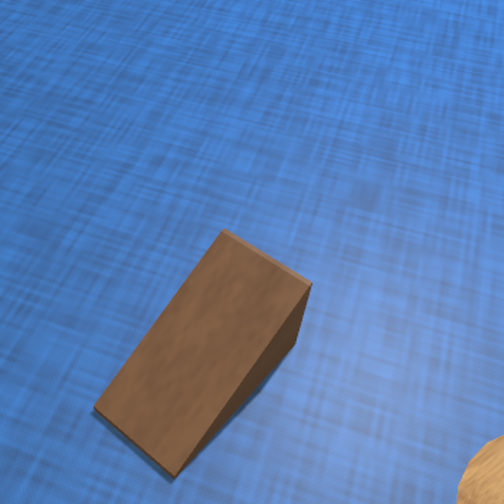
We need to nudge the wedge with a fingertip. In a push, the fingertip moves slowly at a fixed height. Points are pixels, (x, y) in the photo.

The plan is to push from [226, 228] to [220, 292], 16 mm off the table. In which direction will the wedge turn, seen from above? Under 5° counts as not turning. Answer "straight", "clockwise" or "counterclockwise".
straight
